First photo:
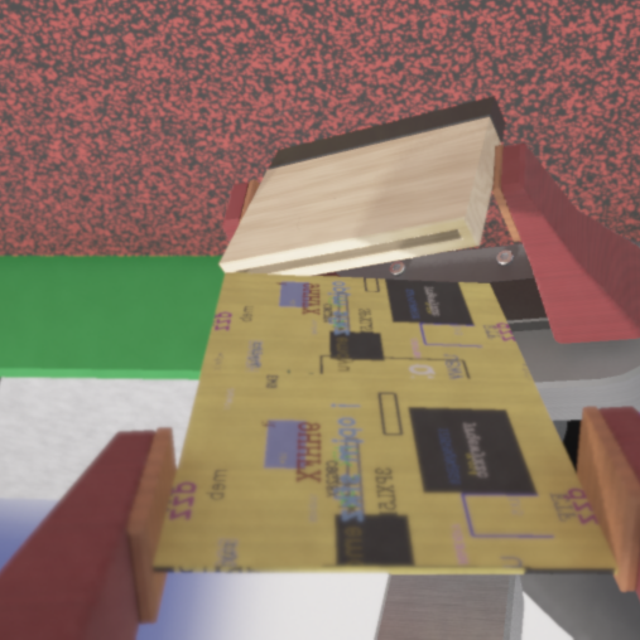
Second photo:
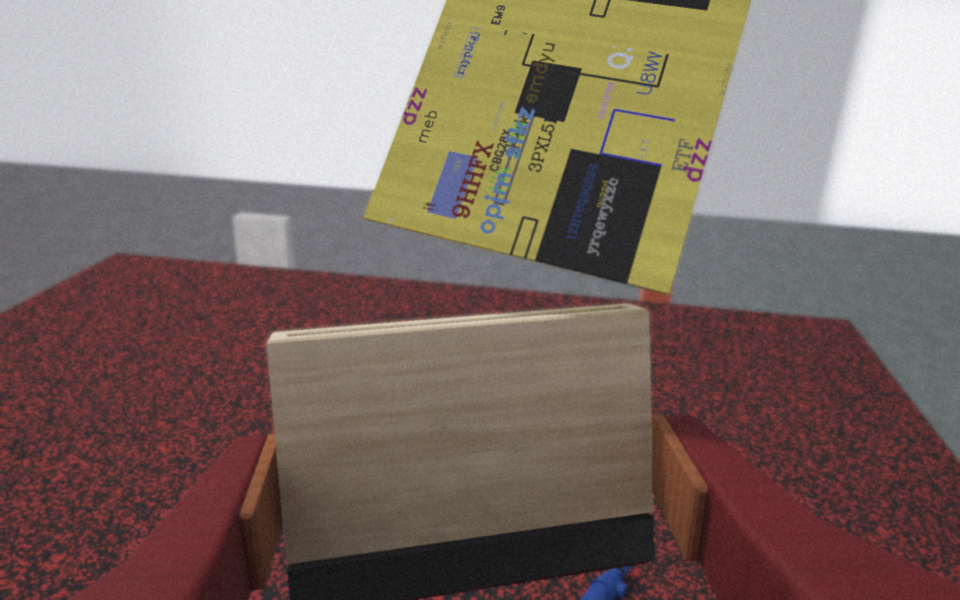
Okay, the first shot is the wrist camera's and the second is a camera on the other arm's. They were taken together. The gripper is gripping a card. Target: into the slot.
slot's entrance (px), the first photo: [341, 256]
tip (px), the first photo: [359, 279]
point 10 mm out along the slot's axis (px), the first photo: [329, 288]
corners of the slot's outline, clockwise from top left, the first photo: [234, 271], [457, 230], [461, 239], [240, 279]
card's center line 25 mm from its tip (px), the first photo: [366, 334]
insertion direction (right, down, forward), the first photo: [0.20, -0.68, 0.71]
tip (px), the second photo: [506, 254]
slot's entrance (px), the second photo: [463, 320]
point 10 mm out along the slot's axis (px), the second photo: [460, 259]
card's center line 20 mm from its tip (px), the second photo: [541, 147]
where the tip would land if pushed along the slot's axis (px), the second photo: [509, 315]
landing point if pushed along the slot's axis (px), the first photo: [371, 245]

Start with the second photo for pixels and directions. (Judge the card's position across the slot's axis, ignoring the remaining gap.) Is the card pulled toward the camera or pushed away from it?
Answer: pushed

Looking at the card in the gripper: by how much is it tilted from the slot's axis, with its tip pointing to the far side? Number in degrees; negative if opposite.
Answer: -19

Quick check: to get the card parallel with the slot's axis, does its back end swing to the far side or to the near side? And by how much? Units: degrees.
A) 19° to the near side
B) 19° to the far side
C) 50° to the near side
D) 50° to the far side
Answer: A

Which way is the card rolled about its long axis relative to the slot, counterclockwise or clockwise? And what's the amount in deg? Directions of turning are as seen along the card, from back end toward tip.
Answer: 28° clockwise

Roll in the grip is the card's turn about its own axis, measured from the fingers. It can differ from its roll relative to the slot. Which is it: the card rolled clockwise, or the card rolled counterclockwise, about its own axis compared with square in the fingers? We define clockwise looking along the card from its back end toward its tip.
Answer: clockwise

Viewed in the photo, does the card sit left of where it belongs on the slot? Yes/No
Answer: No

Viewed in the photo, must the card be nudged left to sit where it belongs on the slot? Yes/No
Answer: Yes
